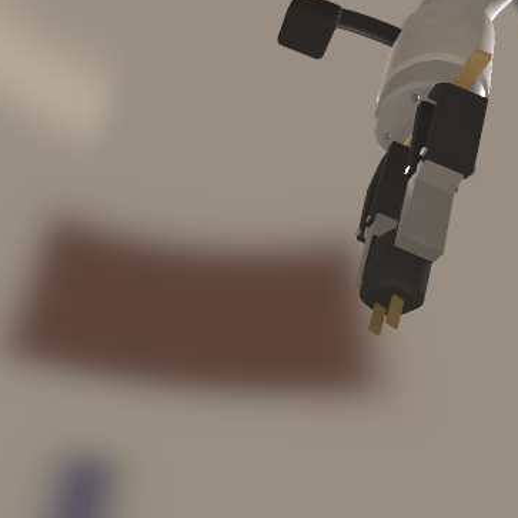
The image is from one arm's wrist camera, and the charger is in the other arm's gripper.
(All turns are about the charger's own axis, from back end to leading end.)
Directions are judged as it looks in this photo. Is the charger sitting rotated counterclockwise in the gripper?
No

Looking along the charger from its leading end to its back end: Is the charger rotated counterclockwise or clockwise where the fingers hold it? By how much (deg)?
13° clockwise
